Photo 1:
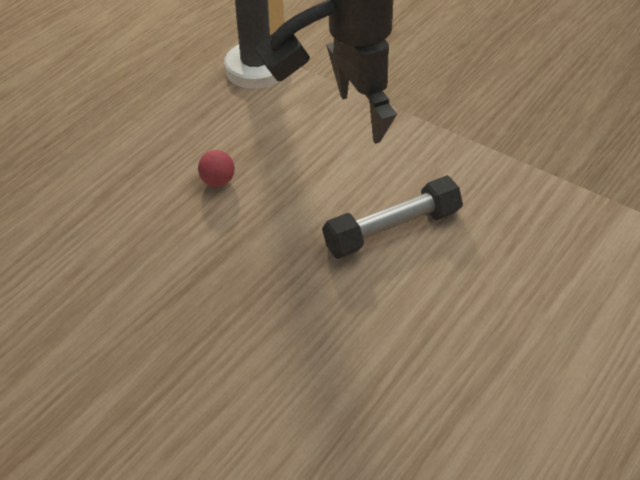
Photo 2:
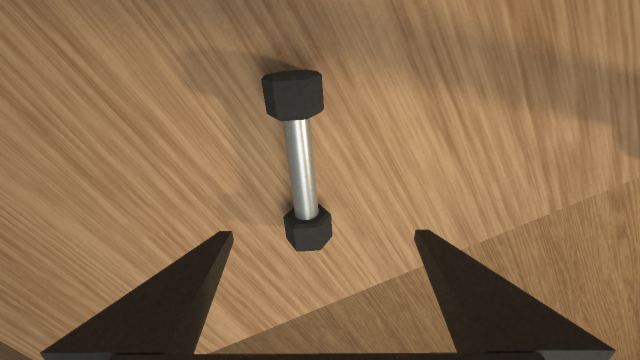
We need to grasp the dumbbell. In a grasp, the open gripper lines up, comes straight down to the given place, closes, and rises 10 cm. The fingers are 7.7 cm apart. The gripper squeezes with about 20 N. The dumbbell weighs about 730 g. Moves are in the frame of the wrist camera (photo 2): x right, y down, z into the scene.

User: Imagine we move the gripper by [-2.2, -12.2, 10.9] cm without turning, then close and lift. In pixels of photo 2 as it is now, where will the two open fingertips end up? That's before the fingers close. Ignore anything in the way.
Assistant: [246, 57] and [342, 56]

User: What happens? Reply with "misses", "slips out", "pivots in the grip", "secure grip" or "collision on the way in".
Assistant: misses
